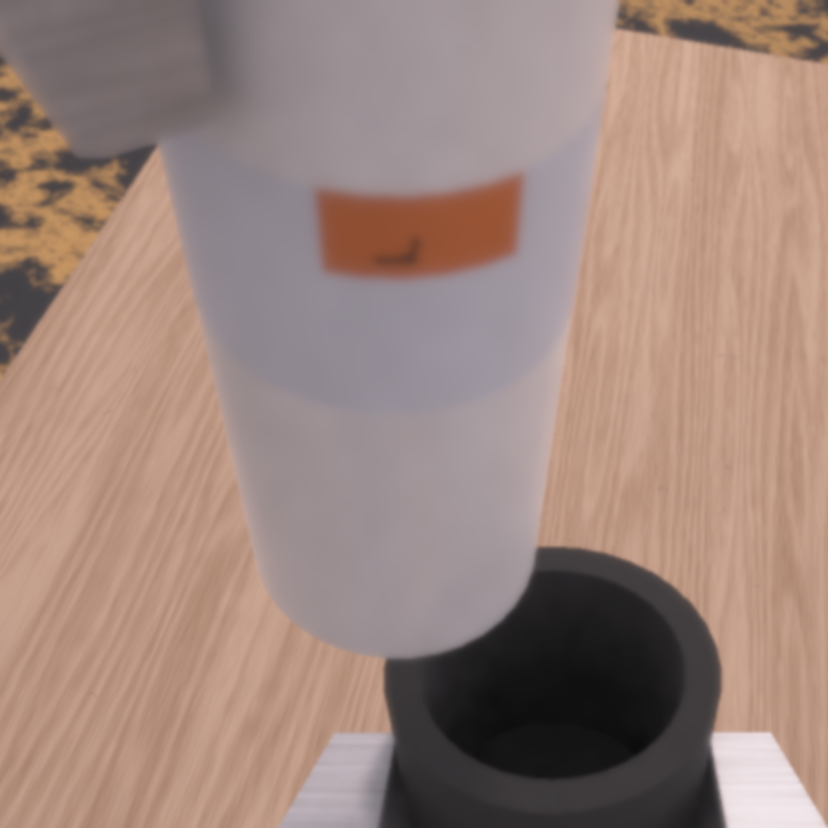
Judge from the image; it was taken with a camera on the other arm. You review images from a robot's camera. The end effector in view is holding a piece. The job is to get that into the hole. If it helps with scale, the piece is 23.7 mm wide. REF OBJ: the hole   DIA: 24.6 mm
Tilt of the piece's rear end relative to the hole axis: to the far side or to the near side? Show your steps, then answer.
If it were straight, the piece would be seen about 45° from end-on
It's seen about 36° from end-on
Its rear end leans 45 - 36 = 9° to the near side, so its leading end points to the far side
Answer: near side
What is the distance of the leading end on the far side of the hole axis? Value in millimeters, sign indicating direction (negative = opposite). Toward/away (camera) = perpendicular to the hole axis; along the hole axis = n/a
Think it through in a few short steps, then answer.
Leading end at (396, 545), hole at (552, 667)
Gap along the axis ≈ 11.7 mm
Pushed straight in, it lands at (411, 632)
Its miss has a component of 46.1 px to the far side
Scale that way ≈ 8.27 px/mm
Offset = 46.1 / 8.27 = 5.6 mm
Answer: 5.6
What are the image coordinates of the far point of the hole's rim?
(540, 571)
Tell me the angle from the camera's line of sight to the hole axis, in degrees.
38
